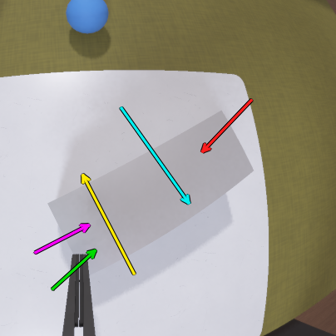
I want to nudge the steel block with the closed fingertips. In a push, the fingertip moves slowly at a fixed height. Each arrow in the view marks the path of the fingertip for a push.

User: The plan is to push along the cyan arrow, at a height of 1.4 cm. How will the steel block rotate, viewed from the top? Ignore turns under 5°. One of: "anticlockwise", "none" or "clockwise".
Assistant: clockwise
